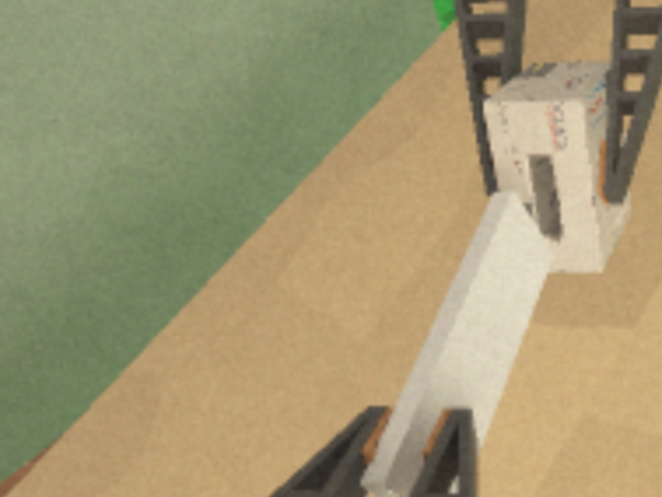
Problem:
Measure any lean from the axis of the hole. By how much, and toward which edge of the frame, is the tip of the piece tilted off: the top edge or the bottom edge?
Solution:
22° toward the top edge
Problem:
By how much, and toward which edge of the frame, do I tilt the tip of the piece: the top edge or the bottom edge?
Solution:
22° toward the bottom edge
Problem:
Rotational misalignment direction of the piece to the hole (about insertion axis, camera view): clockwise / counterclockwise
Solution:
counterclockwise
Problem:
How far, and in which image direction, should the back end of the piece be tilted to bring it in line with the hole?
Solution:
4° to the right
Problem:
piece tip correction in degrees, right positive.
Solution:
-4
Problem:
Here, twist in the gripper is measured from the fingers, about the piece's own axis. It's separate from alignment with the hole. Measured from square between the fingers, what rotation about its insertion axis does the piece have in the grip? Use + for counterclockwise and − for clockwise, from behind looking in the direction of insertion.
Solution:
19°
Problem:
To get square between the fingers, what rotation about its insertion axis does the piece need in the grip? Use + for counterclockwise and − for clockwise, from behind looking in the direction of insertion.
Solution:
-19°
